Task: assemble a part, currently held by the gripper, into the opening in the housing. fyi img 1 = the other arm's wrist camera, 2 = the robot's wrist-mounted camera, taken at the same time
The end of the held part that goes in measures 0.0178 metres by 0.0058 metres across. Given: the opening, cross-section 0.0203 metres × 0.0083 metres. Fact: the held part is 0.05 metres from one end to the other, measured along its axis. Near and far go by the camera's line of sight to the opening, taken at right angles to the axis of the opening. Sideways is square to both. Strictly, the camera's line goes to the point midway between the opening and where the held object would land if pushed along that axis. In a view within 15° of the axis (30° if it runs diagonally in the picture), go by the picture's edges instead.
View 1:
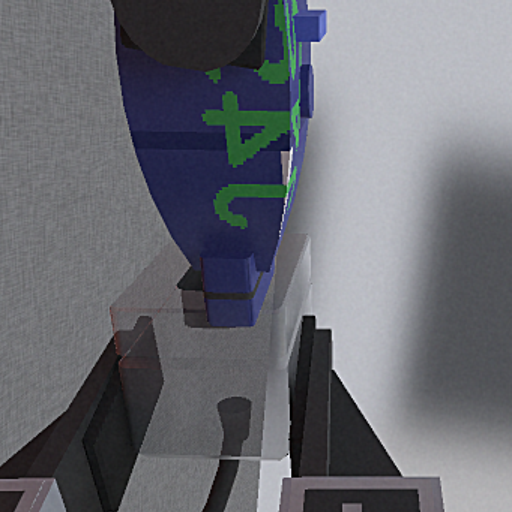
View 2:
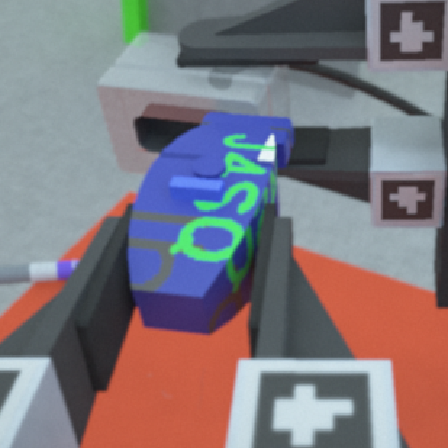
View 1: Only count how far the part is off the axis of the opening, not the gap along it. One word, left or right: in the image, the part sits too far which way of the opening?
right
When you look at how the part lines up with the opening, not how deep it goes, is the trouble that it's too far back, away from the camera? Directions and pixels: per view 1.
No
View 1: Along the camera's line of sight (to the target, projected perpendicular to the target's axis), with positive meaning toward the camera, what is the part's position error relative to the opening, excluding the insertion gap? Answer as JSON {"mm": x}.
{"mm": 17.2}
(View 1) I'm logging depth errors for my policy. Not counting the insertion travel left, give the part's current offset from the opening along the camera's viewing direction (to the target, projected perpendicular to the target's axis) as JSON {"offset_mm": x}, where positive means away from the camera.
{"offset_mm": -17.2}
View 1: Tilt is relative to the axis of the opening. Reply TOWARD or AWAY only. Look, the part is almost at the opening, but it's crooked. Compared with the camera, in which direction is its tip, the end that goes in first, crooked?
AWAY
